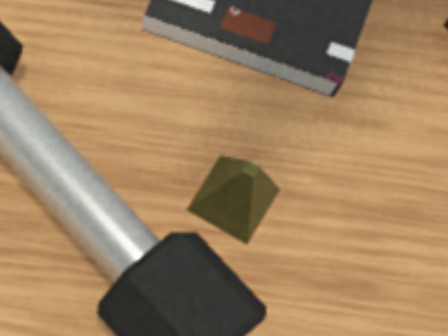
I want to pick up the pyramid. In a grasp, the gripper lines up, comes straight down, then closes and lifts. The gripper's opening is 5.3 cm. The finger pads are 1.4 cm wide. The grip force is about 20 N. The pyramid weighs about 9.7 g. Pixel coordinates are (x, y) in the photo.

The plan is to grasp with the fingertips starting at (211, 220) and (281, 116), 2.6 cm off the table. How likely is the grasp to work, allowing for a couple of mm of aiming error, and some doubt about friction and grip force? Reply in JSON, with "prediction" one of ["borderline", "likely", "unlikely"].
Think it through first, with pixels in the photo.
Way in: clear.
The fingers overlap it by 0.5 cm from their tips.
Width at the pads: 0.8 cm
Once gripped, the pads press on it about 20° from head-on.
Weight: about 9.7 g
Center of mass: (238, 191), 0.0 cm horizontally from the middle of where it's gripped
The pads can hold that.
Answer: {"prediction": "likely"}
